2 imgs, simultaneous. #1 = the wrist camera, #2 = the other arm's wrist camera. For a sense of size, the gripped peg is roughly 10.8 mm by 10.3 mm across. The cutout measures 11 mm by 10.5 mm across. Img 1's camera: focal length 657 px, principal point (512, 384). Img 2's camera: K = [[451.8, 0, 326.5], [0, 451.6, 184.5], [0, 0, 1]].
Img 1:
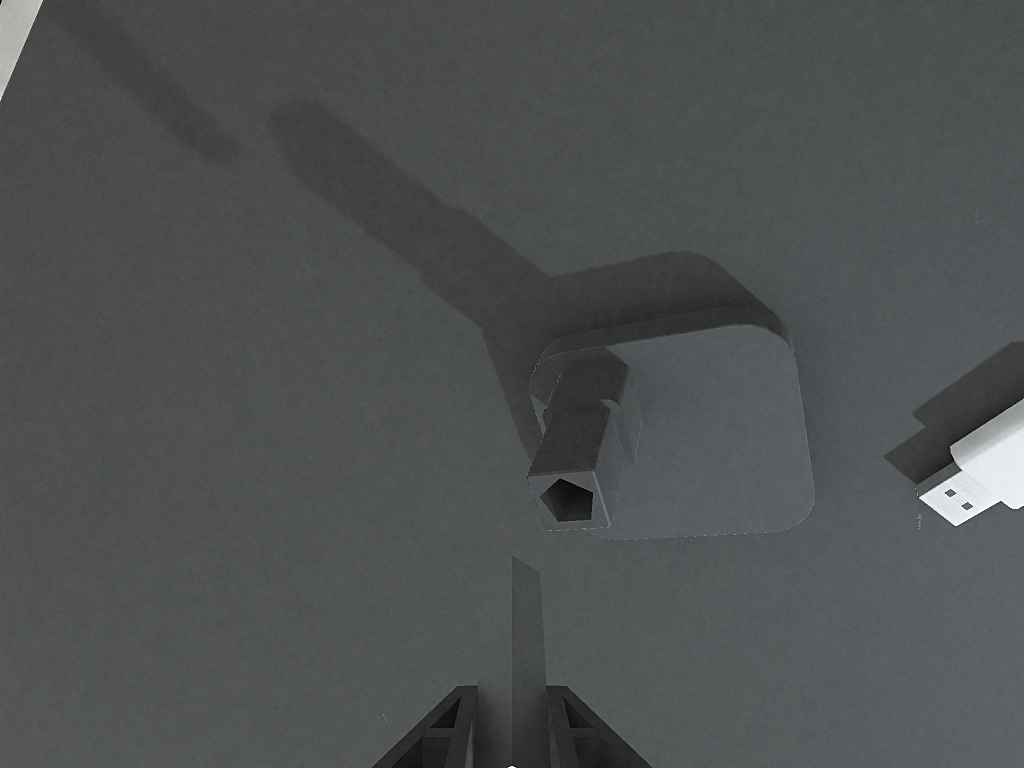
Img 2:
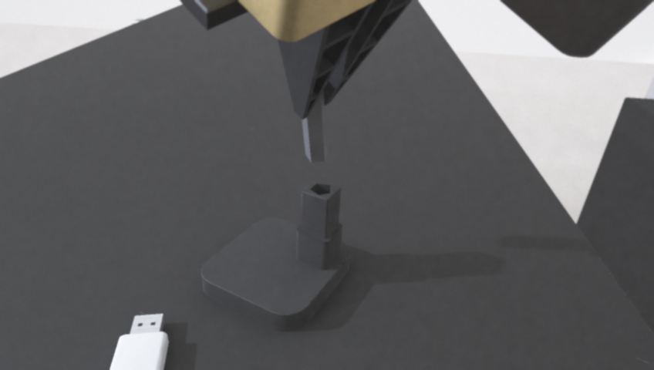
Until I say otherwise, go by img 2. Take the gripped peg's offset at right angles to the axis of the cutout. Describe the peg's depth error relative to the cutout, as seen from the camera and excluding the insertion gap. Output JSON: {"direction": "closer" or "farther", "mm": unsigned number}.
{"direction": "farther", "mm": 15.9}

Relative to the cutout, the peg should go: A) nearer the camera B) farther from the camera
A

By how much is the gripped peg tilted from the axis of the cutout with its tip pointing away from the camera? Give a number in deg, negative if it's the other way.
18

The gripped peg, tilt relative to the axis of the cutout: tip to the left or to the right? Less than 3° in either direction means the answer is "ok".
right

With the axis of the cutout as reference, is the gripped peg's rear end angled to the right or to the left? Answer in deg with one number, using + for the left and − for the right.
5

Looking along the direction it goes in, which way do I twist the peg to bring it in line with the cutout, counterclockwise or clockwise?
Twist it 17° counterclockwise.

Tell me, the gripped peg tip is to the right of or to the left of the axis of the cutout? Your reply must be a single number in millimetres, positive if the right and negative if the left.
-3.0

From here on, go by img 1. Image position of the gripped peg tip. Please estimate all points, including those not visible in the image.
(511, 579)

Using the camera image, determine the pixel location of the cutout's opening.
(568, 502)

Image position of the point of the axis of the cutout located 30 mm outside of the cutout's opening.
(529, 624)

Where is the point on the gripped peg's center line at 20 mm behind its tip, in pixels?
(511, 655)

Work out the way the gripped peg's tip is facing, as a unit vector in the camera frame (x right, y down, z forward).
[0.00, -0.36, 0.93]

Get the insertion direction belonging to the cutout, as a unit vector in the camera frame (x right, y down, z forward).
[0.27, -0.49, 0.83]

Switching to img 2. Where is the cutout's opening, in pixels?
(321, 189)

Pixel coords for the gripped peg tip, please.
(316, 155)

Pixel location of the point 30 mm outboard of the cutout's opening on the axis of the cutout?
(324, 130)

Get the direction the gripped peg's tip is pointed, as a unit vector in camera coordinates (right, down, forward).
[0.04, 0.67, 0.74]

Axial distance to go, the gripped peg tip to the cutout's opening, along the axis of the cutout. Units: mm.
9.7 mm

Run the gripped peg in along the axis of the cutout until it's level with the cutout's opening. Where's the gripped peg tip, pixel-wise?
(316, 172)

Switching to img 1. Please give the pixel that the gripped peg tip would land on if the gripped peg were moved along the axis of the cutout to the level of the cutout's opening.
(524, 545)

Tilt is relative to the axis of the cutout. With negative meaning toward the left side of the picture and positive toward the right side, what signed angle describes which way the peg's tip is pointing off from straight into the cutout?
-13°
